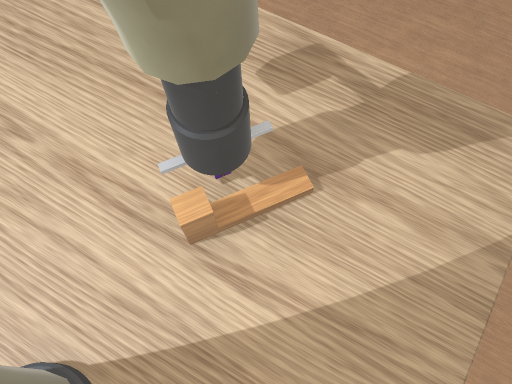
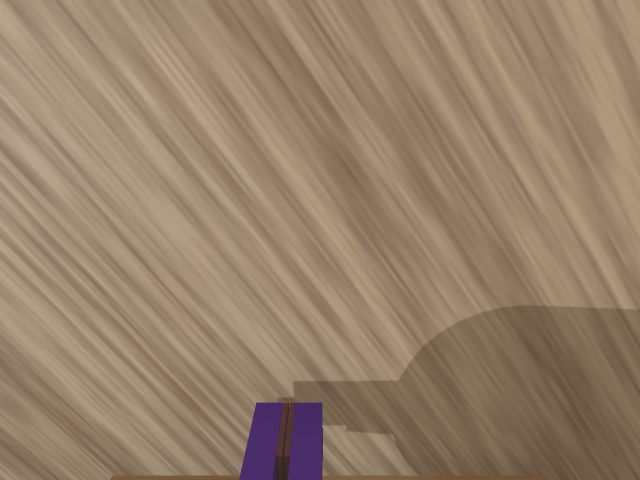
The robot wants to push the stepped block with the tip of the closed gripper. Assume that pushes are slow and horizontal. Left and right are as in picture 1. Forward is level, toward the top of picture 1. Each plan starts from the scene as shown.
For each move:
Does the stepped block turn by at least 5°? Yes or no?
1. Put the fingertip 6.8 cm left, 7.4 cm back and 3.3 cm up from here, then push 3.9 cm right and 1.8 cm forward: No
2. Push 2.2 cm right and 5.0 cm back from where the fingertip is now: Yes
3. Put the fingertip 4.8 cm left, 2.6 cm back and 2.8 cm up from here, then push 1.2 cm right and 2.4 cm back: Yes
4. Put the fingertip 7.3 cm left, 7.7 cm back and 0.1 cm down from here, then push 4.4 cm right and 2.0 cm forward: No
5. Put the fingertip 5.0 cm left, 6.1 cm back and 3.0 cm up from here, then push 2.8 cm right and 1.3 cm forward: No
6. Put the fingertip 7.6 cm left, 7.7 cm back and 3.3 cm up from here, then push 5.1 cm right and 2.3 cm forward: No
